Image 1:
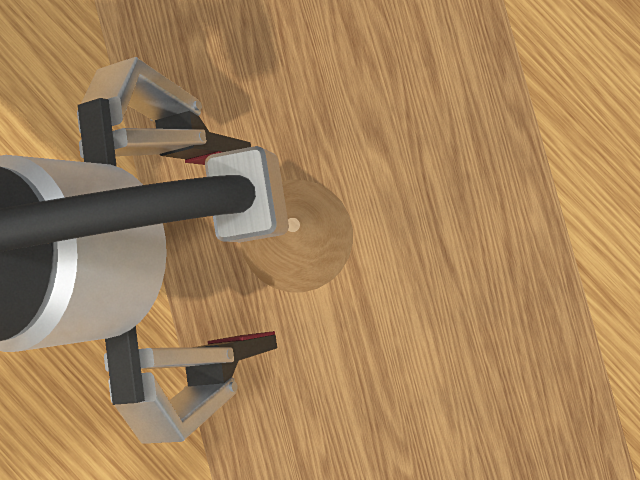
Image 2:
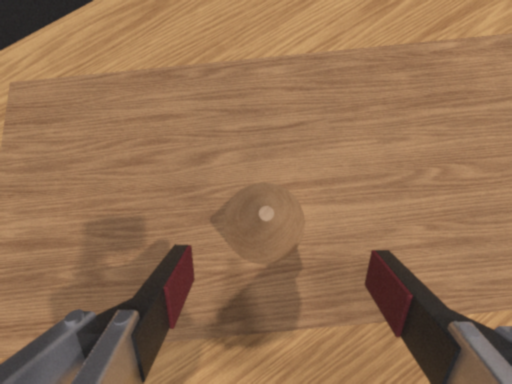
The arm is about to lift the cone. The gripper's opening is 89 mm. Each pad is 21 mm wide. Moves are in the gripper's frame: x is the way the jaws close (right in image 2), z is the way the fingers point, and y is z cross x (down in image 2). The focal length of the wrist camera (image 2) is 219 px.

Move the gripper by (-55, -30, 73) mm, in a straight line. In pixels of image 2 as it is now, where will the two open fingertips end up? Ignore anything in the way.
(149, 171) and (261, 173)

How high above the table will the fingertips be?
16 mm

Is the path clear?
No.

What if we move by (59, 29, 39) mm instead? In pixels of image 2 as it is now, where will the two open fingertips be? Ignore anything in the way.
(294, 263) and (420, 267)

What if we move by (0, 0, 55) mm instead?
(215, 216) and (334, 219)
